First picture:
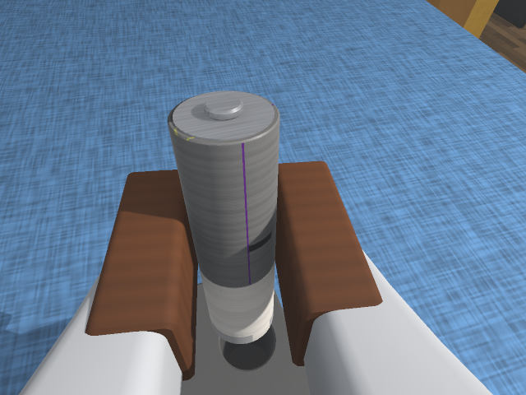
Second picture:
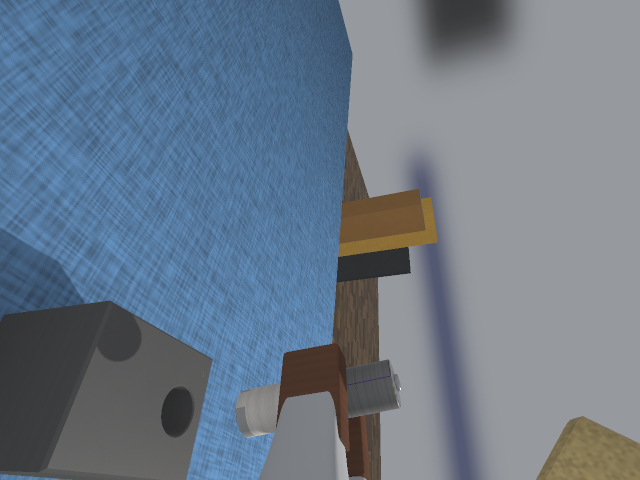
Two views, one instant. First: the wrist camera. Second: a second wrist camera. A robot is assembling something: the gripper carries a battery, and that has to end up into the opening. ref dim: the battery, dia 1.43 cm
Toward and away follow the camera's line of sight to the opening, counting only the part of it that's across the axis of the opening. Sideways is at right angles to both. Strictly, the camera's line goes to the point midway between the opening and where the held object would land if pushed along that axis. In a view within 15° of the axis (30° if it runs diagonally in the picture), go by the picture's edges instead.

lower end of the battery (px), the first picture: (242, 313)
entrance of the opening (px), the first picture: (247, 339)
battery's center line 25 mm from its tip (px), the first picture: (235, 241)
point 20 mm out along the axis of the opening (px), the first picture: (246, 316)
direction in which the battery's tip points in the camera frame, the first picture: [0.00, 0.74, 0.67]
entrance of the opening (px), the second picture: (178, 410)
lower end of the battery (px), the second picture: (245, 413)
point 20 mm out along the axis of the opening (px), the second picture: (227, 409)
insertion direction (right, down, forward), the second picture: [-0.95, 0.14, 0.29]
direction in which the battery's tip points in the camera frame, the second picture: [-0.95, 0.26, 0.17]
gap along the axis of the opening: 28 mm
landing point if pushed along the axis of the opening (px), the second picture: (174, 415)
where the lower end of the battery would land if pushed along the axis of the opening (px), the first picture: (244, 347)
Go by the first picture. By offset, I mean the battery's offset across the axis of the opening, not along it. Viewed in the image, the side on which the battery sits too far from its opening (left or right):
Left
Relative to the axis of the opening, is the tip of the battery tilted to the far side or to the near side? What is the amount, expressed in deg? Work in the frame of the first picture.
10° to the near side
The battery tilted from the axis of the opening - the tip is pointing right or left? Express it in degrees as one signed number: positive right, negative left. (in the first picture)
+1
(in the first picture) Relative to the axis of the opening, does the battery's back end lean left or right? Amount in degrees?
1° left
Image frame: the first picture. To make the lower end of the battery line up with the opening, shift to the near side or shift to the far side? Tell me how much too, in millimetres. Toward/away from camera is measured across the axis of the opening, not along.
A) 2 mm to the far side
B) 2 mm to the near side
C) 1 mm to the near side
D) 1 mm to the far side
A
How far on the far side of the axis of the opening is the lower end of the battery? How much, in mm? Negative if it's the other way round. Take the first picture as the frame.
-2
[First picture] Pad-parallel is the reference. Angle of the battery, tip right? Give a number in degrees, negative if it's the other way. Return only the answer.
+1
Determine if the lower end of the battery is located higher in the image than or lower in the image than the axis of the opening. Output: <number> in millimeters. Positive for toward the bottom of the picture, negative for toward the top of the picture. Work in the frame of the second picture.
+1
